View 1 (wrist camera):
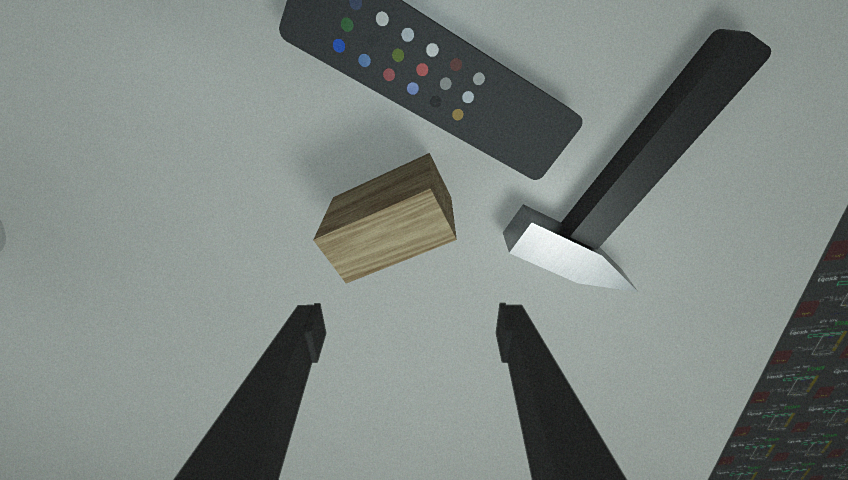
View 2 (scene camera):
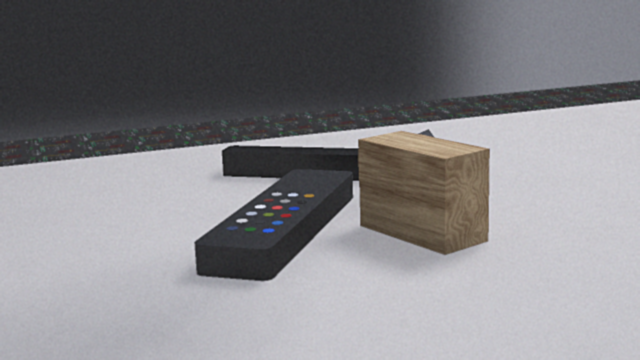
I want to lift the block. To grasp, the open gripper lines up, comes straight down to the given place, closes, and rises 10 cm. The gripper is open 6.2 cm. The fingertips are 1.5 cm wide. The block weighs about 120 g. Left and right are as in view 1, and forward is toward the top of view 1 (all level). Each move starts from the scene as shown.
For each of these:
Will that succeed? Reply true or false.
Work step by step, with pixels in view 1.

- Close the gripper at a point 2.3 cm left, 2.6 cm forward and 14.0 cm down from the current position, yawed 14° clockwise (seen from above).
Open fingertips: (332, 118) and (428, 142)
Their height above the table: 2.4 cm
Way in: clear.
Between the pads: nothing. They close 1.1 cm to the side of it.
Answer: false

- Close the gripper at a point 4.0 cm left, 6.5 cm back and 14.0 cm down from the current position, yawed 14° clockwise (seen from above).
Open fingertips: (324, 241) and (404, 258)
Their height above the table: 2.4 cm
Way in: clear.
The fingers overlap it by 3.7 cm from their tips.
They meet a corner or a slope.
That's too steep for friction to hold.
Answer: false

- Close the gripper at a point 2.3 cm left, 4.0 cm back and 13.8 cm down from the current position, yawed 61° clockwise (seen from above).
Open fingertips: (362, 187) and (408, 253)
Their height above the table: 2.6 cm
Way in: clear.
The fingers overlap it by 3.5 cm from their tips.
Width at the pads: 3.8 cm
Once gripped, the pads press on it head-on.
Weight: about 120 g
Center of mass: (388, 216), 0.6 cm horizontally from the middle of where it's gripped
The pads can hold that.
Answer: true
